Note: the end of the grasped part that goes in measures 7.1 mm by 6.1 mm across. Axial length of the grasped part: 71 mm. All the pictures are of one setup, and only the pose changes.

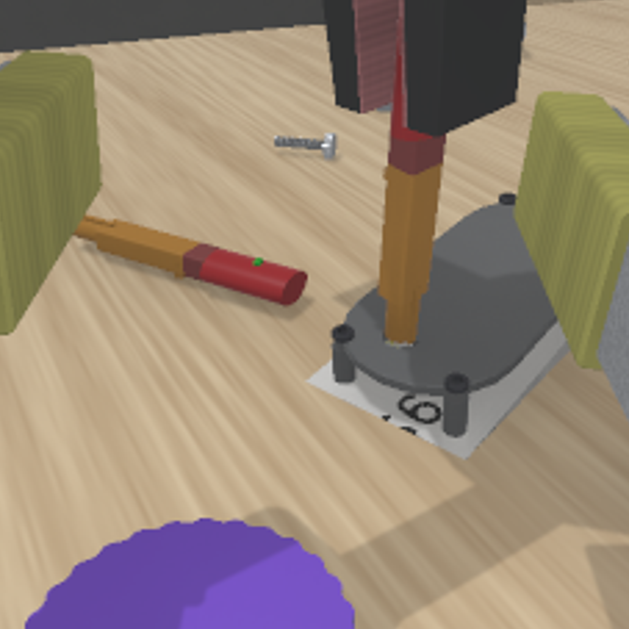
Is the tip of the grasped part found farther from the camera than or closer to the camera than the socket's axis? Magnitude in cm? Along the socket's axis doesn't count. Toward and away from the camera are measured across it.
0.0 cm
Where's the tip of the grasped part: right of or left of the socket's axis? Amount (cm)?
0.0 cm
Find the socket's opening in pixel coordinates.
(398, 336)

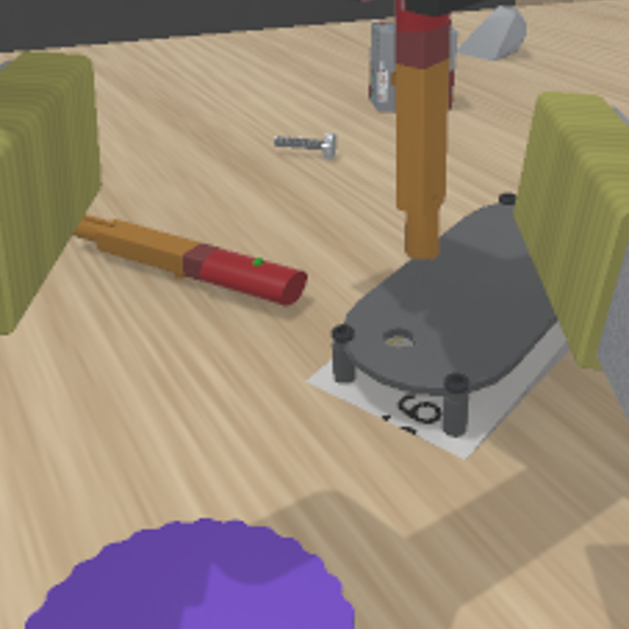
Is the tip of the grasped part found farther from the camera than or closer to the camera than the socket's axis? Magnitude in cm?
farther, 0.7 cm
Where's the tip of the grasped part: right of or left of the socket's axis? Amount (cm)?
right, 0.4 cm
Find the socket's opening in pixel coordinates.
(398, 336)

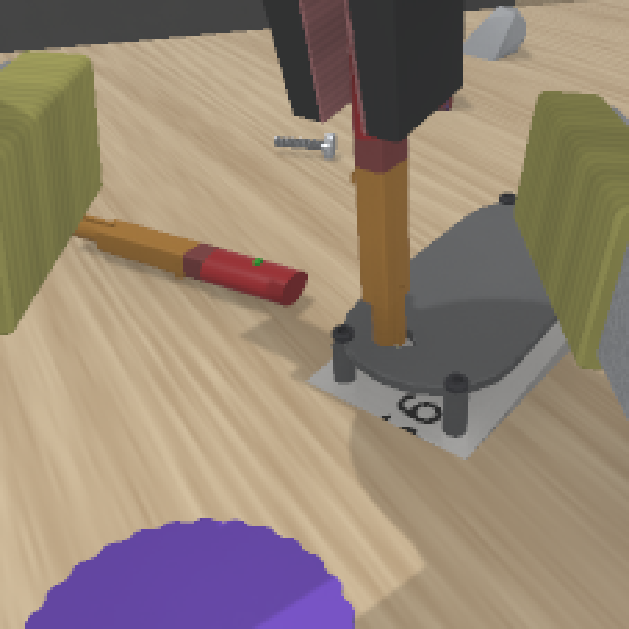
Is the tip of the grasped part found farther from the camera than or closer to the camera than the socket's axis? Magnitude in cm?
closer, 0.1 cm
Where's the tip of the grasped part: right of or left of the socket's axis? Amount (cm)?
left, 0.2 cm
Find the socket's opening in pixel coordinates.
(398, 336)
